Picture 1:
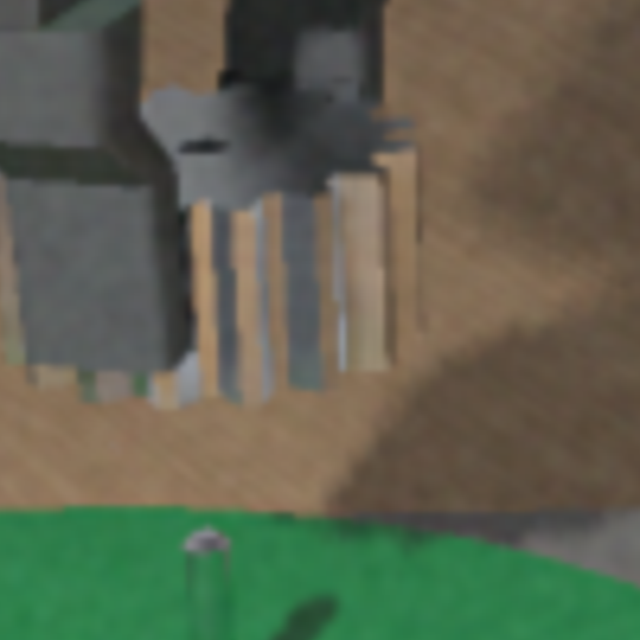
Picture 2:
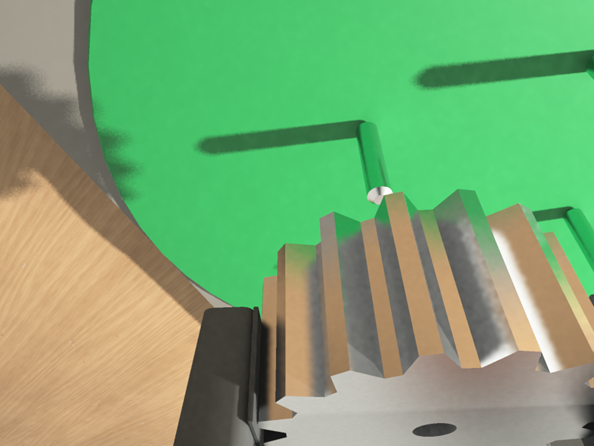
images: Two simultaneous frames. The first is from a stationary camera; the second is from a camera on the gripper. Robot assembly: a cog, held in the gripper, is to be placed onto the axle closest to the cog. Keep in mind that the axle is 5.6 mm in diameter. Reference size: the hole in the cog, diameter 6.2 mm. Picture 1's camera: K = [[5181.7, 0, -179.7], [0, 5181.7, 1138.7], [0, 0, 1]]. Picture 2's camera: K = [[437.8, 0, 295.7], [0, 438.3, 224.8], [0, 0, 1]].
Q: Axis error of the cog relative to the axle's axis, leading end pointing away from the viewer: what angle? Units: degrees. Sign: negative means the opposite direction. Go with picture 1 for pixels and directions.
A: 0

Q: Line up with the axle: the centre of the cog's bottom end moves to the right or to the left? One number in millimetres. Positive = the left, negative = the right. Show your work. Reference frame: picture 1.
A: Leading end at (213, 336), axle at (206, 533)
Gap along the axis ≈ 25.6 mm
Pushed straight on, it lands at (224, 536)
Its miss has a component of 17.9 px to the right
Scale that way ≈ 8.23 px/mm
Offset = 17.9 / 8.23 = 2.2 mm
So: 2.2

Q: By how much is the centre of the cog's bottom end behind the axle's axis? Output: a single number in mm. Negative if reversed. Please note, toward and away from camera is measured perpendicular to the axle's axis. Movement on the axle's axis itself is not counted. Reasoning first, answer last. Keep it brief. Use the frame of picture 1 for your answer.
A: Picture 1: leading end at (213, 336), axle at (206, 533)
Picture 2: leading end at (404, 291), axle at (380, 199)
Let g be the gap along the axis, d the offset away from picture 1's camera, and s the offset to the right in picture 1
s ≈ 2.2 mm
In picture 1 it looks 23.4 mm out along the axis: 0.93 g + 0.36 d = 23.4
In picture 2 it looks 0.9 mm across the axis (right is positive): -0.98 d - 0.19 s = 0.9
Solving: g = 25.7 mm, d = -1.3 mm
So: -1.3

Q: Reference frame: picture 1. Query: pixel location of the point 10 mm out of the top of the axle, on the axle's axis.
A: (201, 456)

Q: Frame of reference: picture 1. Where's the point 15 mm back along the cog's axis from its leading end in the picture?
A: (206, 215)

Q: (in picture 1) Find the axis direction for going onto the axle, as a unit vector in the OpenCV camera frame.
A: [0.09, 0.88, 0.46]

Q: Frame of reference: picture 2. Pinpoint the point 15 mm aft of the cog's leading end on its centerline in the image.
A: (422, 373)

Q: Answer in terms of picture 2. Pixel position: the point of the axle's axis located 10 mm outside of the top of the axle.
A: (387, 234)

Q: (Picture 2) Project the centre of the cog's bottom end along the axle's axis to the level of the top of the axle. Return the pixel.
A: (383, 191)

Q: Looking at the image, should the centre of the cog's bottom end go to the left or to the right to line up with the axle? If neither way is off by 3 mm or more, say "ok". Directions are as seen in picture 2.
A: ok

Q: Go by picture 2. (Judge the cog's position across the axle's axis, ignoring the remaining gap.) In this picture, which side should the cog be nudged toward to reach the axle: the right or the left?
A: It should be nudged toward the left.
